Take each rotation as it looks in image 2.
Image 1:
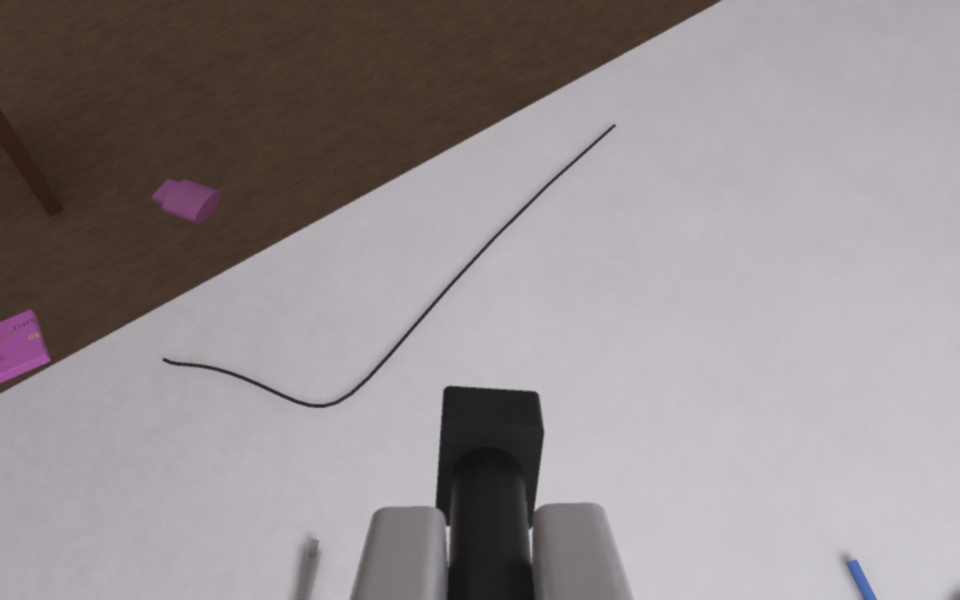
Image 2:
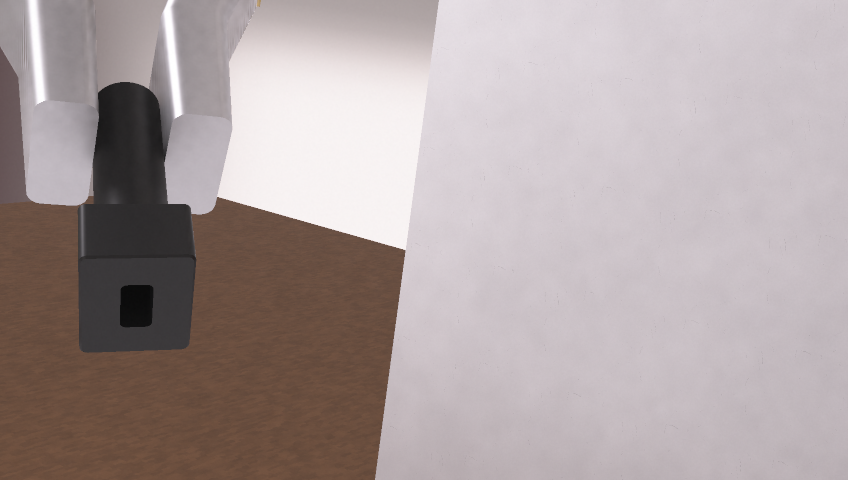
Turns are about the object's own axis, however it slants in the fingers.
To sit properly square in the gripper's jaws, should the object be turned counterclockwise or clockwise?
clockwise
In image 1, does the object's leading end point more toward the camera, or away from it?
away
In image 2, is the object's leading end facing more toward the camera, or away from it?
toward
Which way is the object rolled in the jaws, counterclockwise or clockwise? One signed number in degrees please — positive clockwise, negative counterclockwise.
-5.7
